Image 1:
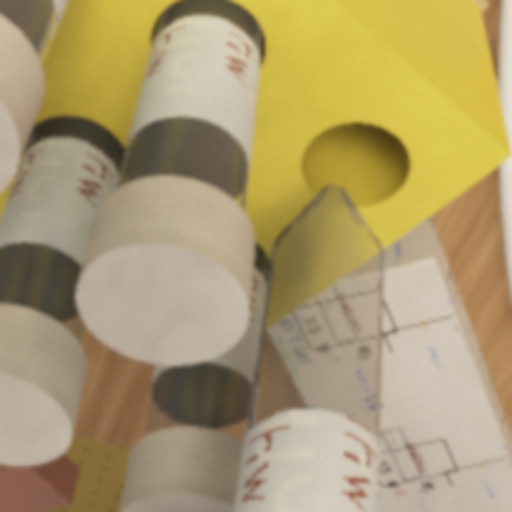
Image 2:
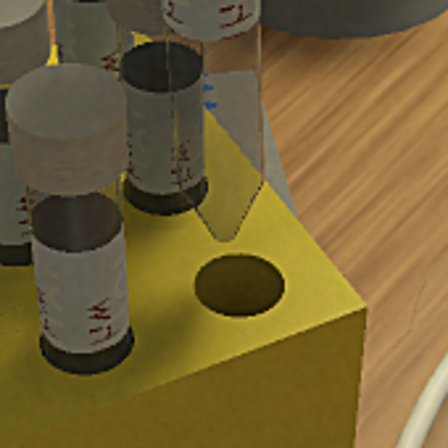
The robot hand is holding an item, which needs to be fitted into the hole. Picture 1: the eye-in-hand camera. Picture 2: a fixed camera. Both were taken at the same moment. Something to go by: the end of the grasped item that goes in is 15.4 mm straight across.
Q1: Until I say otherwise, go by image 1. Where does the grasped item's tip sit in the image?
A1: (333, 194)
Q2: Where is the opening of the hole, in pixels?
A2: (355, 166)
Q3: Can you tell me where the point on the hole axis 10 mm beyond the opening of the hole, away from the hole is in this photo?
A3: (357, 207)
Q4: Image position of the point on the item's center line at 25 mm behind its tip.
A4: (323, 315)
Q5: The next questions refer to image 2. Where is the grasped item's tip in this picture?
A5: (224, 235)
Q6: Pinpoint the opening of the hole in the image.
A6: (239, 285)
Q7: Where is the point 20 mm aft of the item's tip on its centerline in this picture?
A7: (219, 148)
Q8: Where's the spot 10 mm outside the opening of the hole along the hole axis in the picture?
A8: (239, 245)
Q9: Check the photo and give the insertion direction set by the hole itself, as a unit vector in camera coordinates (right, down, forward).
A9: [-0.02, 0.65, 0.76]
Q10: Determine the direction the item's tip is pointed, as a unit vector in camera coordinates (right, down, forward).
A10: [0.03, 0.67, 0.75]
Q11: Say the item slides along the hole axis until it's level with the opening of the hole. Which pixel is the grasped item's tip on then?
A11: (224, 273)
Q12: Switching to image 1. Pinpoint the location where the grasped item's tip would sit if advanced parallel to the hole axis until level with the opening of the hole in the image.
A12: (333, 155)
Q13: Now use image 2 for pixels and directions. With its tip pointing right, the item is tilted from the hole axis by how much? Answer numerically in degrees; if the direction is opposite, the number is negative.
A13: +3
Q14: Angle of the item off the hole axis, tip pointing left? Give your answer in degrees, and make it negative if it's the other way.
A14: -3
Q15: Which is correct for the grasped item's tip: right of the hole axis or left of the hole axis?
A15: left
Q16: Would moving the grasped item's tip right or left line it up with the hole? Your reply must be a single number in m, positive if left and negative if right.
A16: -0.0028
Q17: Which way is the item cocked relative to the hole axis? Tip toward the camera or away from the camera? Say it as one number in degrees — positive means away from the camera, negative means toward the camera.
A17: -1
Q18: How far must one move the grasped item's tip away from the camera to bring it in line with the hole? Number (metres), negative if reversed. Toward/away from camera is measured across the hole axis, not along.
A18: -0.0030
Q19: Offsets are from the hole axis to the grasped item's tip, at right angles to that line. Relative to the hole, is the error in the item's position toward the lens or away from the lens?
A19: Away from the lens
